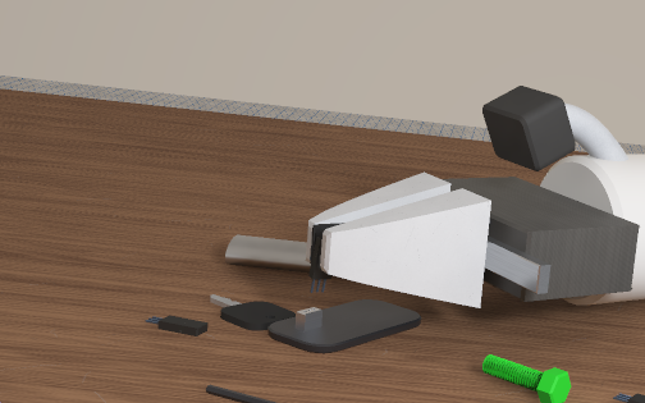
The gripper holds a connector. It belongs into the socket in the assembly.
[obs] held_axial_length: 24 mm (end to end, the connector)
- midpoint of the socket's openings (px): (309, 310)
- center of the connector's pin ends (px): (316, 292)
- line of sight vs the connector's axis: 67°
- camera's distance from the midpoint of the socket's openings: 56.8 cm
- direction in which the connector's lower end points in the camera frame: [-0.24, 0.93, 0.29]
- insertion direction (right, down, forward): [-0.11, 0.97, 0.20]
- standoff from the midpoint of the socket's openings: 8.7 mm
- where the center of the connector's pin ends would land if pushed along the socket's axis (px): (315, 312)
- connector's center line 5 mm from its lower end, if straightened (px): (317, 280)

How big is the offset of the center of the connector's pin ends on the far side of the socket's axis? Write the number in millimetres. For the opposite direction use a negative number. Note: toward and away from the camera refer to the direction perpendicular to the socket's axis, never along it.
-2.4

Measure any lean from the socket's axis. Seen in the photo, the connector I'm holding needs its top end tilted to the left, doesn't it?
Yes

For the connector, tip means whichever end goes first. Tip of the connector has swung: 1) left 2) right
1

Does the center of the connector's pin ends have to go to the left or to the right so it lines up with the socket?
left

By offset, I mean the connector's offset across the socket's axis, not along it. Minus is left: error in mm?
2.3 mm

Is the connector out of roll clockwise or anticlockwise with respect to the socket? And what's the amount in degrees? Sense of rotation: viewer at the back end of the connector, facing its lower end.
Hard to tell from this view: probably between 28° clockwise and 13° anticlockwise. I'd look again from closer, or from another side.
